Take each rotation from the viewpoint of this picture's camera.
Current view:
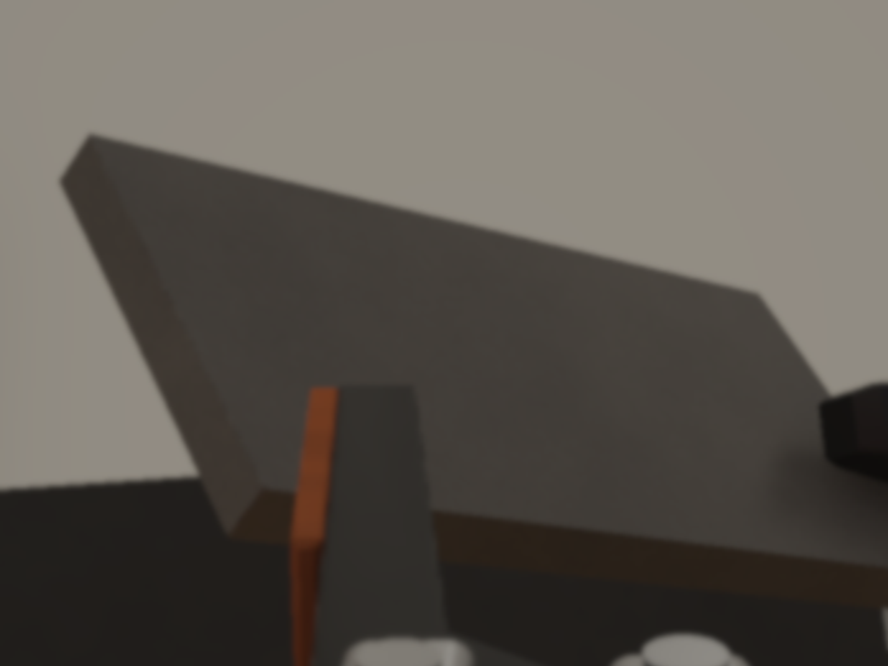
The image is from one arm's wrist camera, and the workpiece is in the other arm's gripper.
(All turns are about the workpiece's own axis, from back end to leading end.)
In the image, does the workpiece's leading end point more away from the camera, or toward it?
toward

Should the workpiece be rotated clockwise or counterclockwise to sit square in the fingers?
clockwise
